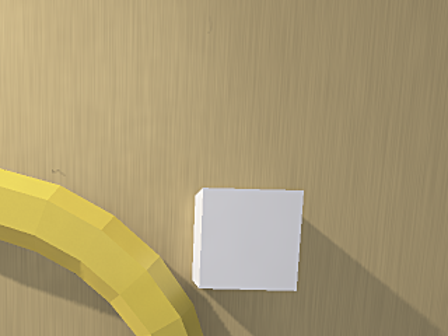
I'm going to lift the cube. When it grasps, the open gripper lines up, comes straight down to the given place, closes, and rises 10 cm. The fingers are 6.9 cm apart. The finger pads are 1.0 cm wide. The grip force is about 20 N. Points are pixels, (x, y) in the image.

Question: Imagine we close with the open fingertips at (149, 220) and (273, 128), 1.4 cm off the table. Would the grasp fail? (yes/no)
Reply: yes
